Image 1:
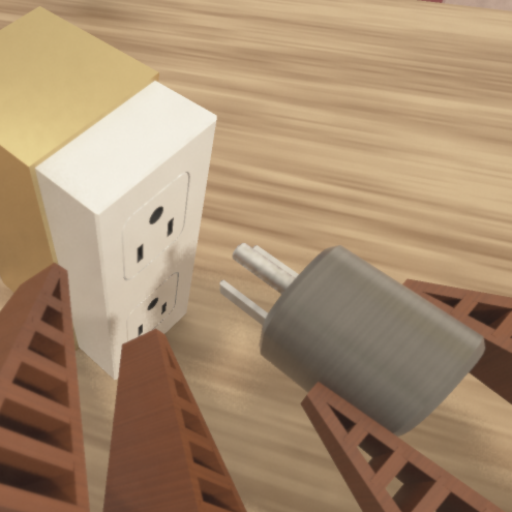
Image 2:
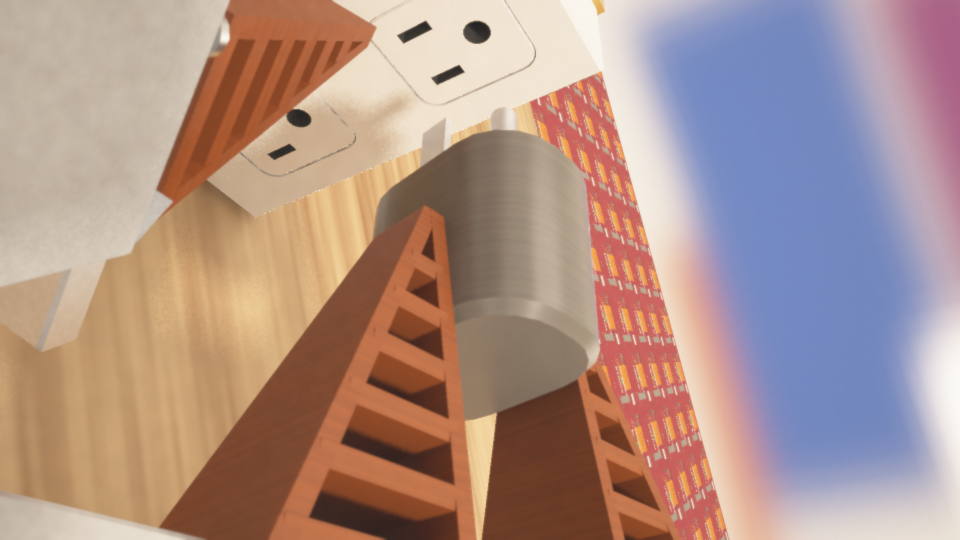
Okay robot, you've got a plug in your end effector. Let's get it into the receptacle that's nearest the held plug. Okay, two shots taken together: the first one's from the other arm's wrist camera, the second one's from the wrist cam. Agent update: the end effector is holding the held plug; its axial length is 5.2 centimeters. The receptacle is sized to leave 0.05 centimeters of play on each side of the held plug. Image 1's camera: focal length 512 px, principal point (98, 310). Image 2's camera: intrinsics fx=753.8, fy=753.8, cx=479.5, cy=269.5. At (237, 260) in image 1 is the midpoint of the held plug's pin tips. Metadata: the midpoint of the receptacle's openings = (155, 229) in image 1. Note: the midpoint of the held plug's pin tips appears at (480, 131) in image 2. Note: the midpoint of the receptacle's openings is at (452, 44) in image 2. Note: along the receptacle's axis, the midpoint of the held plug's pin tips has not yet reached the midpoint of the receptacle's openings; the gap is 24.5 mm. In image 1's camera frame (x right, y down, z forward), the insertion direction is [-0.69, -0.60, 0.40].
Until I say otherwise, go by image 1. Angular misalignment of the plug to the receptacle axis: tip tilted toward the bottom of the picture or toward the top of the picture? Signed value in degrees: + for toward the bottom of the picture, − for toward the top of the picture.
-1
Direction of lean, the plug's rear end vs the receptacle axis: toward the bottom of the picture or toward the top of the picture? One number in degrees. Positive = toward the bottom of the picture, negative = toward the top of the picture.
1
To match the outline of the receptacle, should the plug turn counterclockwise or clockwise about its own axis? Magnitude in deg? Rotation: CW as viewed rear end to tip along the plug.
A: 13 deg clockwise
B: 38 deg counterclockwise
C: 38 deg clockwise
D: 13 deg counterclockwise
A
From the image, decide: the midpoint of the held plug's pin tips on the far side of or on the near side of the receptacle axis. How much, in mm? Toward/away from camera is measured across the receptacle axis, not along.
2.2 mm to the near side
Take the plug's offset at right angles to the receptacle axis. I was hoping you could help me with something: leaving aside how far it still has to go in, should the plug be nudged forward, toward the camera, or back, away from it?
back
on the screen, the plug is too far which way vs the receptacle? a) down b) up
b
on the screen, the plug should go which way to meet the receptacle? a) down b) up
a
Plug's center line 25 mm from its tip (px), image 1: (321, 321)
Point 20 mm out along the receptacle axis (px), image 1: (211, 269)
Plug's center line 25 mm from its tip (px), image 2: (477, 234)
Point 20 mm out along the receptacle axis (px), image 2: (449, 111)
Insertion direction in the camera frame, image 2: [0.01, -0.82, 0.58]
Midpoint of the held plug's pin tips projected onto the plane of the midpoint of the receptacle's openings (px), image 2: (481, 47)
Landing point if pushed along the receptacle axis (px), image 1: (165, 210)
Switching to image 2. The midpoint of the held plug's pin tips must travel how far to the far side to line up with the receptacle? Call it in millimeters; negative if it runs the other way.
-0.4
